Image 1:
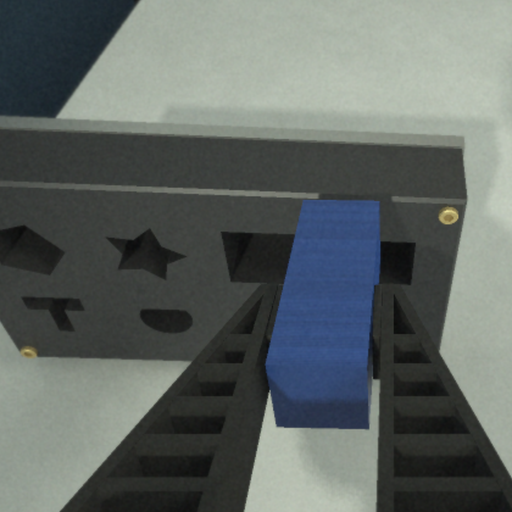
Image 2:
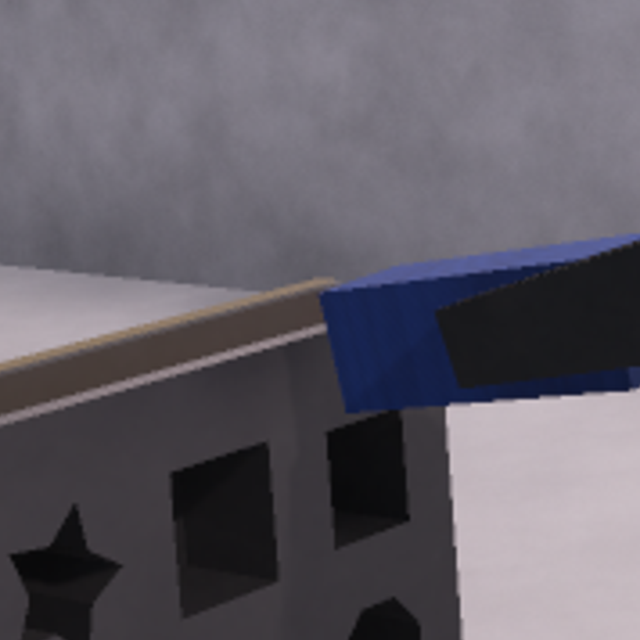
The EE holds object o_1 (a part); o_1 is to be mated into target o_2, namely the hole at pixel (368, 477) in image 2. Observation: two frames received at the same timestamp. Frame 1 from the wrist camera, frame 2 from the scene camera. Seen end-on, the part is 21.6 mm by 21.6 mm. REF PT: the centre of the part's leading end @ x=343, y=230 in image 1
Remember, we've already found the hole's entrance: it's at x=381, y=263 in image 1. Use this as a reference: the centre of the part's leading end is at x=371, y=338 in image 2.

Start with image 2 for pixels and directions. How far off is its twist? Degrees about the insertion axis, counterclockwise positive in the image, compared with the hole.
+3
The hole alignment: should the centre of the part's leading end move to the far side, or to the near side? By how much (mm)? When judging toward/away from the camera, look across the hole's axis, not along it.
20 mm to the far side
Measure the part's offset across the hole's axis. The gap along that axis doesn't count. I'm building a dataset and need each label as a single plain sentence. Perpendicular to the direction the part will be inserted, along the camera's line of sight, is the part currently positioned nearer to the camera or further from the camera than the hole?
It is positioned nearer to the camera.
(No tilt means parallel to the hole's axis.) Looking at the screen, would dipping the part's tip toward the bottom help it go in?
No
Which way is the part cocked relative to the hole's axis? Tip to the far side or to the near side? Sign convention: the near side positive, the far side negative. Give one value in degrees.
-4
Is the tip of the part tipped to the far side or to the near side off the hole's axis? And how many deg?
4° to the far side
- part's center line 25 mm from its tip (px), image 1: x=335, y=287
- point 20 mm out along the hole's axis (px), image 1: x=380, y=310
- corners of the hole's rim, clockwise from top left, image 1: x=348, y=240, x=415, y=242, x=411, y=285, x=348, y=282
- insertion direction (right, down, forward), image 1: [0.00, -0.74, 0.67]
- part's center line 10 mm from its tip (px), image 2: x=414, y=333
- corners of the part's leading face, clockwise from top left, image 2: x=318, y=292, x=396, y=265, x=424, y=382, x=346, y=413
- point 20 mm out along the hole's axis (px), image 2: x=454, y=488
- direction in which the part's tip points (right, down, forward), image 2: [-0.68, 0.16, 0.72]
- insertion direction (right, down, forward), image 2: [-0.72, 0.01, 0.69]
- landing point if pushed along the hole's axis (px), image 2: x=314, y=333
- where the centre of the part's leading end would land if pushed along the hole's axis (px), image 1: x=345, y=199
